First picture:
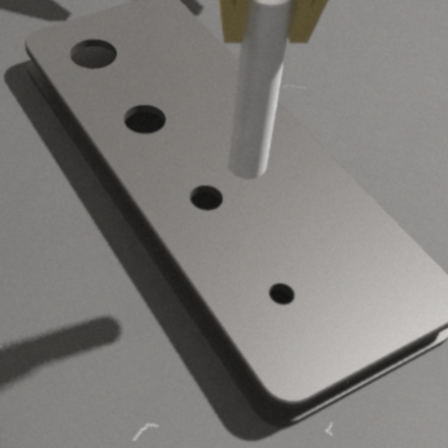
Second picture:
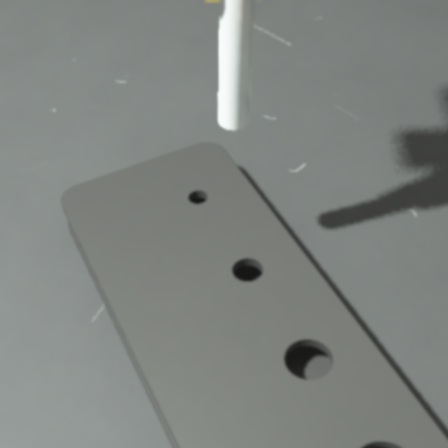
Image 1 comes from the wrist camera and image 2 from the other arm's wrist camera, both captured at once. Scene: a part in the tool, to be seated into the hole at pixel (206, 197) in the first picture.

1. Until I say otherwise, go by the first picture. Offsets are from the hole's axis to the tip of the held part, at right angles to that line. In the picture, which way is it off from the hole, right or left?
right
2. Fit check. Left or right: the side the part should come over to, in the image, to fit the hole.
Left
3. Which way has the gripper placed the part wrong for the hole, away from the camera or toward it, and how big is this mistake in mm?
Toward the camera, 18.2 mm.
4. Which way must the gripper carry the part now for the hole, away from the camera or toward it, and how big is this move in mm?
Away from the camera, 18.2 mm.
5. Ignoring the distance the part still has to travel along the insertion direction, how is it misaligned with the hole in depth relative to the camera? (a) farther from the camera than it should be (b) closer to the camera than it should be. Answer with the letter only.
b
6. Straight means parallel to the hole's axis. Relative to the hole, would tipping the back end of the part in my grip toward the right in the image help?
Yes
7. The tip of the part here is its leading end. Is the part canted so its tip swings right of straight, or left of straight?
Right
